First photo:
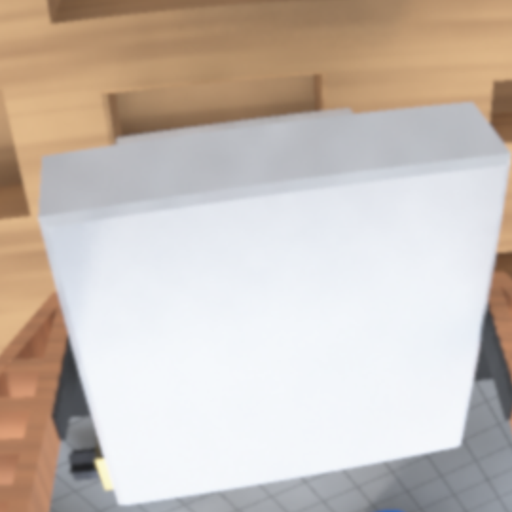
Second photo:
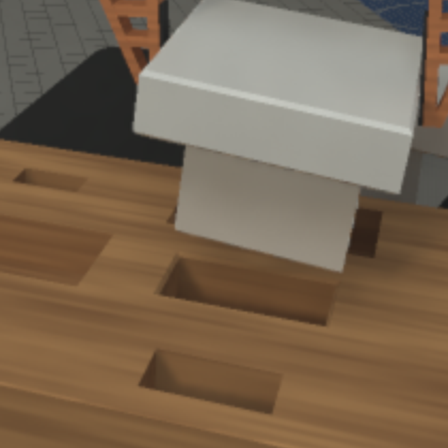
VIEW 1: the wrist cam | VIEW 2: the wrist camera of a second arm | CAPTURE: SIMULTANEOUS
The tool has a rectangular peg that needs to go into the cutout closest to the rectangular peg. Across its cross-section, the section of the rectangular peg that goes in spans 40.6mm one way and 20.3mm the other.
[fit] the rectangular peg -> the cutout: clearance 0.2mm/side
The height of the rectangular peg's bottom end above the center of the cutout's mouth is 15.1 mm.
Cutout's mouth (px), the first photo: (219, 133)
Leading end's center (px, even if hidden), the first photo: (237, 167)
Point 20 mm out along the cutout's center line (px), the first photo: (223, 185)
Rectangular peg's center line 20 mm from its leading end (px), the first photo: (255, 234)
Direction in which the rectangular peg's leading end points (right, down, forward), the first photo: [-0.19, -0.64, 0.74]
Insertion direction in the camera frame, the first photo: [-0.10, -0.61, 0.79]
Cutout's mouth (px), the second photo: (248, 287)
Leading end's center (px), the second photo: (264, 233)
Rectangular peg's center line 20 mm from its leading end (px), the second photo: (276, 161)
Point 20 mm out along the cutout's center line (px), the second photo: (254, 214)
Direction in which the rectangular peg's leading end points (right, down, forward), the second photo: [-0.11, 0.91, 0.39]
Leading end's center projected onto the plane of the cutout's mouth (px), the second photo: (259, 287)
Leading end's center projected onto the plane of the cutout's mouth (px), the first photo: (232, 128)

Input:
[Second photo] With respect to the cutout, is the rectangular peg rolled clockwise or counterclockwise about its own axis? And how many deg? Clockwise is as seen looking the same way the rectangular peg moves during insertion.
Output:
0°

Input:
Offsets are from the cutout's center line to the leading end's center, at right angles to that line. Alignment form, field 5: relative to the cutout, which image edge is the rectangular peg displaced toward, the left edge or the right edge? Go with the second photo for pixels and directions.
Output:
Right edge

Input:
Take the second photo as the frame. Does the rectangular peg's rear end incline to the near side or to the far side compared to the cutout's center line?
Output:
Near side

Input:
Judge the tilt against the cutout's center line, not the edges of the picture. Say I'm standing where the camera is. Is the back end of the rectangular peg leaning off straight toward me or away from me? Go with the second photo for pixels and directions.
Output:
Toward
